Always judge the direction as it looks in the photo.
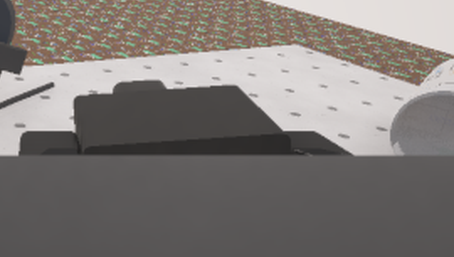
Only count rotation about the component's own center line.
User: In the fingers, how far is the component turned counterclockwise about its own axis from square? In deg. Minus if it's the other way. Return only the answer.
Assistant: 4
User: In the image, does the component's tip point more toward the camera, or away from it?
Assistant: away
